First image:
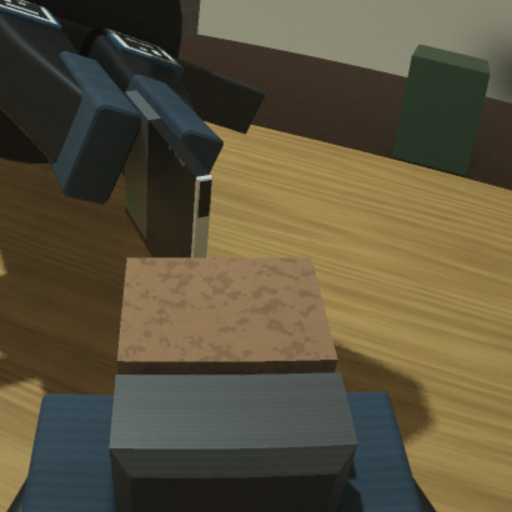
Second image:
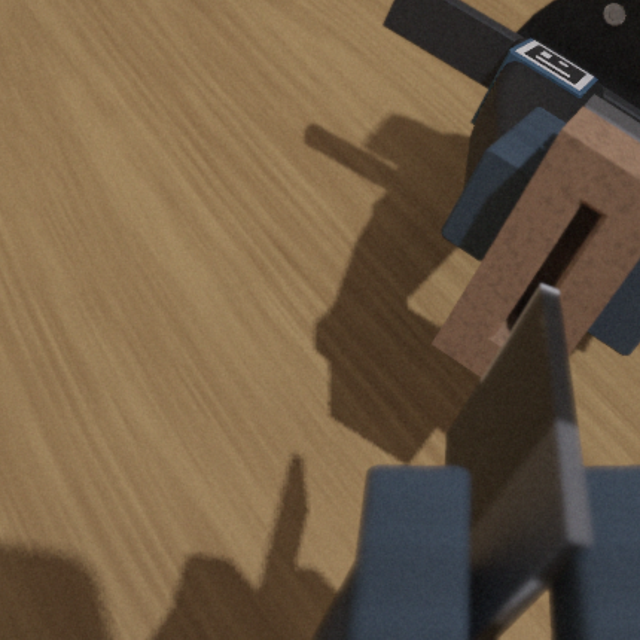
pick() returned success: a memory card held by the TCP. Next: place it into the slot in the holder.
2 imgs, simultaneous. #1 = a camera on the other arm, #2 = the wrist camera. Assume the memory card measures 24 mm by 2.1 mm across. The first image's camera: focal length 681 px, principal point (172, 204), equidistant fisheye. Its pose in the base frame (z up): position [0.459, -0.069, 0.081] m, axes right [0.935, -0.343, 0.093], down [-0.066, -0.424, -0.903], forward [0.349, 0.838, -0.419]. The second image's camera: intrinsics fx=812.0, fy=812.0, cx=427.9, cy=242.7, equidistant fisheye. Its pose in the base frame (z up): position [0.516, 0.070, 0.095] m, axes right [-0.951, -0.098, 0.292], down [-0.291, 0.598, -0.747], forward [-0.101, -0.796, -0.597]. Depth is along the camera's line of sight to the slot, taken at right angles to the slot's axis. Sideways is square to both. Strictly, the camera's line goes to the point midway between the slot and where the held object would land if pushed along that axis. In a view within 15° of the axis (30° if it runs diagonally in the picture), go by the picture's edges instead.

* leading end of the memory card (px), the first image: (200, 253)
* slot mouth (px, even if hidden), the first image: (211, 397)
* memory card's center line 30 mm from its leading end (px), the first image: (133, 158)
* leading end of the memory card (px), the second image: (498, 366)
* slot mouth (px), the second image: (544, 280)
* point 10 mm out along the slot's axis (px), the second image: (525, 312)
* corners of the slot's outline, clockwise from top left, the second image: (581, 204), (601, 217), (511, 349), (493, 337)
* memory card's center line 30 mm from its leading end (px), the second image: (505, 599)
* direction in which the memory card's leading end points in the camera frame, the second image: [0.04, -0.54, 0.84]
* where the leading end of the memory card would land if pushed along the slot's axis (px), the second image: (554, 274)
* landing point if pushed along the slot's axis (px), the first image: (207, 387)
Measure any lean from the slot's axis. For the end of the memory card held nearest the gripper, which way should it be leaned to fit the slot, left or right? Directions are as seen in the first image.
right
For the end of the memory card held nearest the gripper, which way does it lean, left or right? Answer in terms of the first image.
left
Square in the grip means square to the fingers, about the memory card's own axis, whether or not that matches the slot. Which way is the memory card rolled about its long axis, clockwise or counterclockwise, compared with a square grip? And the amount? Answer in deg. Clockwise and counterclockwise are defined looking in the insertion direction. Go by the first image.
clockwise, 24 deg
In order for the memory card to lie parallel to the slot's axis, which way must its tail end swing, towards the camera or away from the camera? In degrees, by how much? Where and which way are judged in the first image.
away, 2 deg
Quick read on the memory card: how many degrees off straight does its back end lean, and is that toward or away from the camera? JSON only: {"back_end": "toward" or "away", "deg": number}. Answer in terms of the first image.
{"back_end": "toward", "deg": 2}
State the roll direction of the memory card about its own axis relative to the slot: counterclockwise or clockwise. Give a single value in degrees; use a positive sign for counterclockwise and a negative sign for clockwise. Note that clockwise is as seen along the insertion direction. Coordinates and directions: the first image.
+2
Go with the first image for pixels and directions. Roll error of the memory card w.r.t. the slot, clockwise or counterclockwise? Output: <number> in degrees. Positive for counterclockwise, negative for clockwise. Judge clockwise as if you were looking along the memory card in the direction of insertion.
+2
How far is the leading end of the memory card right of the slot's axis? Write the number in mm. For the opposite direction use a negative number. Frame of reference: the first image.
-0.5
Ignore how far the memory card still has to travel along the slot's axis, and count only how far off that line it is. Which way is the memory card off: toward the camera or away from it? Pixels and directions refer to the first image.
Toward the camera, 1.7 mm.
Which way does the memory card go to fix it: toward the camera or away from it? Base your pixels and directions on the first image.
Away from the camera, 1.7 mm.
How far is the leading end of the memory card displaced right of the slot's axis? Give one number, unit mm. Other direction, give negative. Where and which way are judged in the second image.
+0.7
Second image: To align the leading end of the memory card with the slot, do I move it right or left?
left
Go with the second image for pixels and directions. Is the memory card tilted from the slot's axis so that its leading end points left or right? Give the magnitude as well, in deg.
left, 21 deg
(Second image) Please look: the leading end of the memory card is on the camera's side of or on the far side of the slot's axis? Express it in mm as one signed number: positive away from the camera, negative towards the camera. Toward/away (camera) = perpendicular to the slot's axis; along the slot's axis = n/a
-1.6
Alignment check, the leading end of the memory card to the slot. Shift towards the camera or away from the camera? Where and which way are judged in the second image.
away
